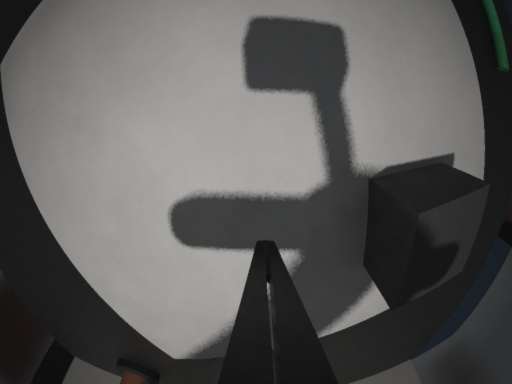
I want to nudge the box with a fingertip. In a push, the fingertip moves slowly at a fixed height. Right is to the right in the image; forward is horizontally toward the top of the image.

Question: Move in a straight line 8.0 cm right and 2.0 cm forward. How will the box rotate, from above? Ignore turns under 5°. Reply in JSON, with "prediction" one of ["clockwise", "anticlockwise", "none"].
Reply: {"prediction": "clockwise"}

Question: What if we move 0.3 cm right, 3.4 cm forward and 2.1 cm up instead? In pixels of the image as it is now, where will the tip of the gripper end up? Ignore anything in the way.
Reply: (277, 207)
